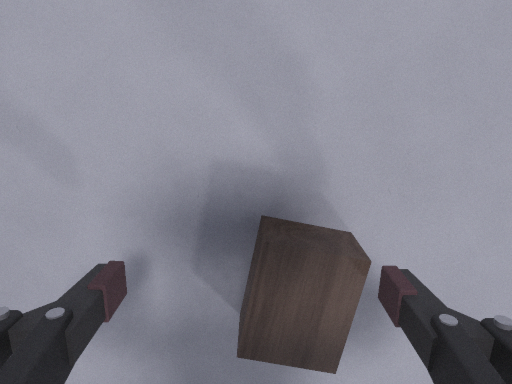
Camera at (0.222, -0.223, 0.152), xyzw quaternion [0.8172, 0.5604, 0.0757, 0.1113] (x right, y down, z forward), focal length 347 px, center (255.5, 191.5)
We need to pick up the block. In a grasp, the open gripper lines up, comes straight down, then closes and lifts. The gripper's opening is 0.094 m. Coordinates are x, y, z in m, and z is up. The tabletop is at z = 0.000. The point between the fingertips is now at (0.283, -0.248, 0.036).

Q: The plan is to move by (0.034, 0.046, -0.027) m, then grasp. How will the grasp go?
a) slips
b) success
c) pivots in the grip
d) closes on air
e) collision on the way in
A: e

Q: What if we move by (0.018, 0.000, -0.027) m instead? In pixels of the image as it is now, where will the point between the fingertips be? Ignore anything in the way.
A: (267, 282)

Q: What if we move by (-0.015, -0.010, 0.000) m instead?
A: (213, 255)

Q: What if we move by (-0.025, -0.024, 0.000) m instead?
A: (166, 242)
